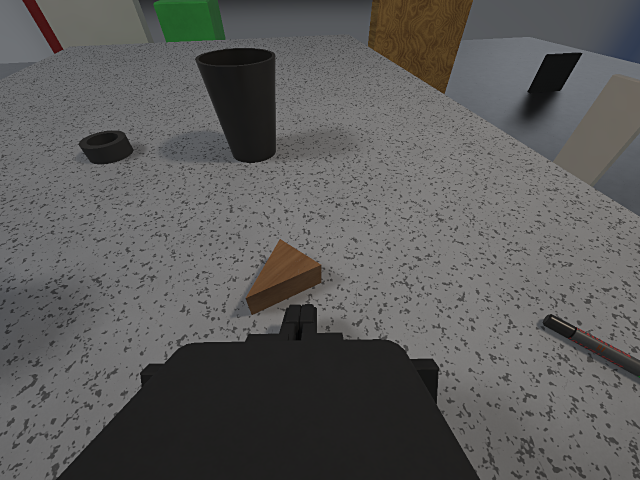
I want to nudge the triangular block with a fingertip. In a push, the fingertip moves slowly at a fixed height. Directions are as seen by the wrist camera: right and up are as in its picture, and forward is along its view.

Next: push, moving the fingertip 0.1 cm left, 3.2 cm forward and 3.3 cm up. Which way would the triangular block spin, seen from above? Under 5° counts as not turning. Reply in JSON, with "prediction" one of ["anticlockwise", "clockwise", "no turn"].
{"prediction": "anticlockwise"}

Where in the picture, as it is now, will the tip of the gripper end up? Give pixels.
[304, 257]

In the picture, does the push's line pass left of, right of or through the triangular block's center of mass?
Right of it
